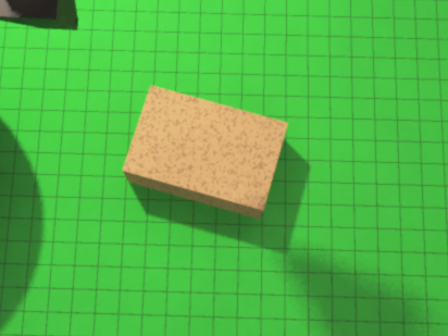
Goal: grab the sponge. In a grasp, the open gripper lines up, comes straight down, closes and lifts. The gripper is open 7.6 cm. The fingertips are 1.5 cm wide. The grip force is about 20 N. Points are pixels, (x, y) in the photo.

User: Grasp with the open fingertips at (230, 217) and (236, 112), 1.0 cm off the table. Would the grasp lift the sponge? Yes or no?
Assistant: Yes
